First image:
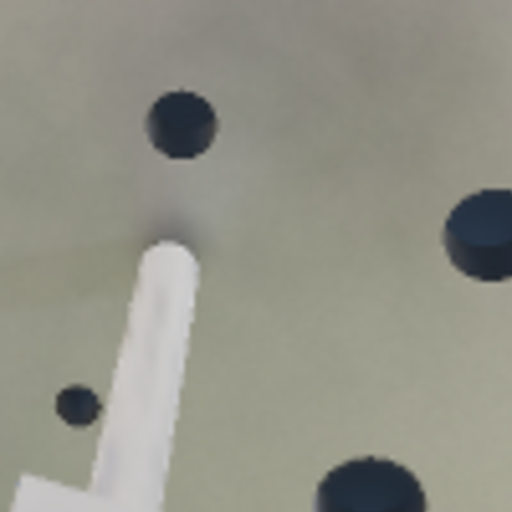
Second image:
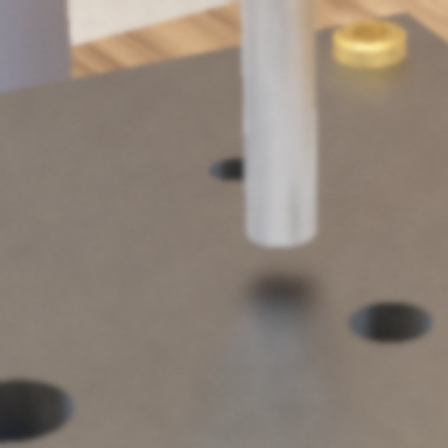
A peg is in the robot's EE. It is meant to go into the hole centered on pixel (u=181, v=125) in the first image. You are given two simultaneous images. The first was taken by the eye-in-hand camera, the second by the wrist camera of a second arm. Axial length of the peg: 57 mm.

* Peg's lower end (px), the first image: (168, 270)
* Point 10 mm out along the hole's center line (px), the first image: (171, 175)
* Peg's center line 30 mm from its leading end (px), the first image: (129, 474)
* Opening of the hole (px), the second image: (390, 322)
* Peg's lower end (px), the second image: (281, 231)
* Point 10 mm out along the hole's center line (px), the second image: (393, 153)
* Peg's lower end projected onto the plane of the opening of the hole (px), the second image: (282, 262)
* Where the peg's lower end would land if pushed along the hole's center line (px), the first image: (170, 259)
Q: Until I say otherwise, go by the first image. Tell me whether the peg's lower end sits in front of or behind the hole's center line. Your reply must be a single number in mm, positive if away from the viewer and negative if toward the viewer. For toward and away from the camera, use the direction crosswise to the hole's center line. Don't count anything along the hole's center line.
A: 9.6
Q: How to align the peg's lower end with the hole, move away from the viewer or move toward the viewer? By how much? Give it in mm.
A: Toward, 9.6 mm
